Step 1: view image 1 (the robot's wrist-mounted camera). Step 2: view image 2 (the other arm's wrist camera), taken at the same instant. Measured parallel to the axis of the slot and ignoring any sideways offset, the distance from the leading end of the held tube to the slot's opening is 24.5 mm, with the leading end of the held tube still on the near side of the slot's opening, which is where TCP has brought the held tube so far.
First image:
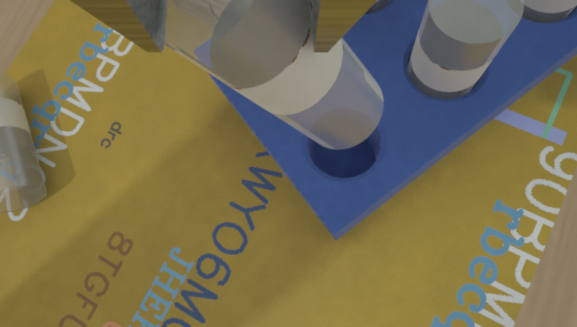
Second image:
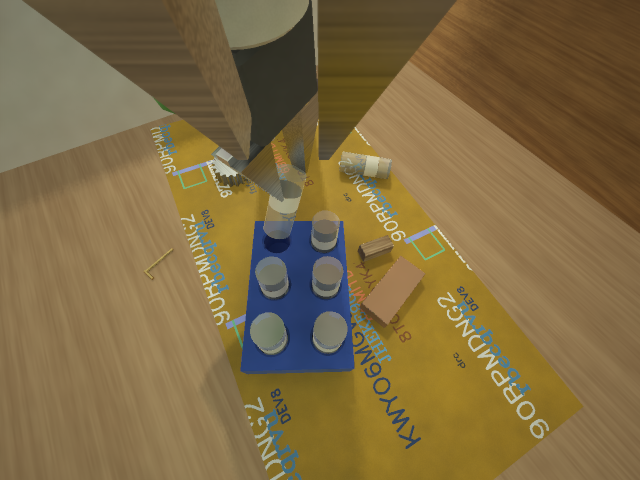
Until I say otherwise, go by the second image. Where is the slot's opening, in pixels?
(277, 240)
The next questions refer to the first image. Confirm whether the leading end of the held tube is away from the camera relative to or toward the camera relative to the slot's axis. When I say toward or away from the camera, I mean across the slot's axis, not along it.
Away
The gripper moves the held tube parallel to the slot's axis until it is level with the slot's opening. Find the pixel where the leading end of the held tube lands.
(344, 134)
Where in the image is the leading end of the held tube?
(343, 110)
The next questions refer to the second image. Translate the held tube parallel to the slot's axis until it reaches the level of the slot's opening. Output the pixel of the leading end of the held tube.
(279, 241)
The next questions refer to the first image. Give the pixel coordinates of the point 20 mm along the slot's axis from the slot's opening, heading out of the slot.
(343, 123)
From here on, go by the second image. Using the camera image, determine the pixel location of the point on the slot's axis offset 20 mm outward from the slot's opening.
(275, 231)
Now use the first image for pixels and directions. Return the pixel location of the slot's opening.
(343, 140)
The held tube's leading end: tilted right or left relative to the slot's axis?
Right
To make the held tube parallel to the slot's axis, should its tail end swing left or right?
Right
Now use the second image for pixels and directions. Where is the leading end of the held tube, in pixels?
(277, 230)
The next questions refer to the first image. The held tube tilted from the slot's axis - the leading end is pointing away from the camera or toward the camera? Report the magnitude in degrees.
Toward, 1°
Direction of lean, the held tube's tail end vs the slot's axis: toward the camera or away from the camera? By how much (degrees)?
Away, 1°
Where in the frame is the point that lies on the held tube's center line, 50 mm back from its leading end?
(258, 32)
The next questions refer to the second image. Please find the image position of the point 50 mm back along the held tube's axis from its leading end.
(286, 189)
